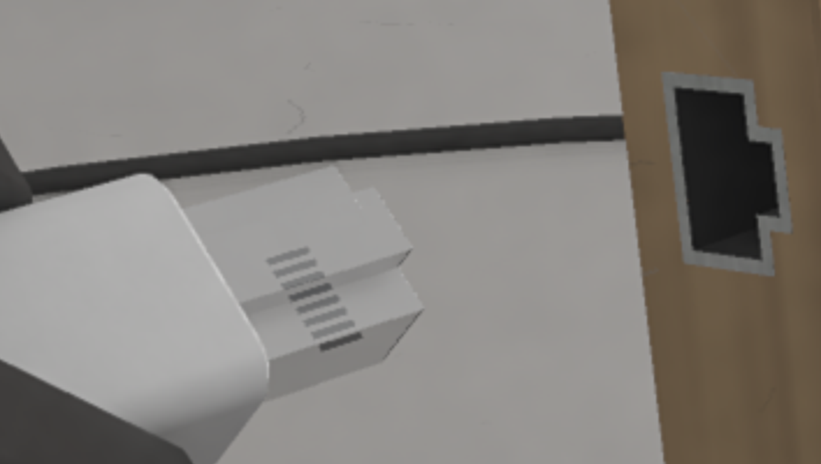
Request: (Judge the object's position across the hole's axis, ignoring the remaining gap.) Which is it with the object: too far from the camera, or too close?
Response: Too far from the camera, 3 mm.
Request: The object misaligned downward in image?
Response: No
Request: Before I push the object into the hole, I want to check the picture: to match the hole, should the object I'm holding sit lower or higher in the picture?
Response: lower
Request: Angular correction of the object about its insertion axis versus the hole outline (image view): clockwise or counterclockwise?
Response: clockwise
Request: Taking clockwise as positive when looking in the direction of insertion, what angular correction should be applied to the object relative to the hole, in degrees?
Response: 40°
